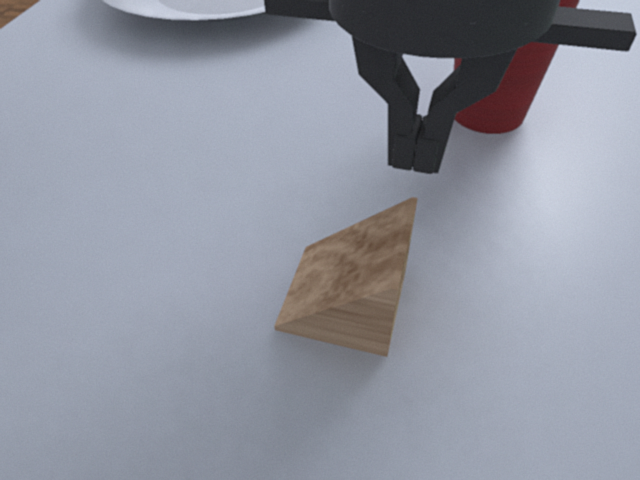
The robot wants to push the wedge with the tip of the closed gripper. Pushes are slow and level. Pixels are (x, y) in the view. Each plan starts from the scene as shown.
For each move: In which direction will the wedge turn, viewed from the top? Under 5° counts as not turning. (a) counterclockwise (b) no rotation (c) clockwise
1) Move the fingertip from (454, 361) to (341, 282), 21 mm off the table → c
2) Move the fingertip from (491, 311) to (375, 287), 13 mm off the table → b
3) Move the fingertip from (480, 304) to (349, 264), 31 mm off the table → c
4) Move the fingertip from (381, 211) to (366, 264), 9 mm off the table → b
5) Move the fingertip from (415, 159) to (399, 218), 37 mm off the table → c
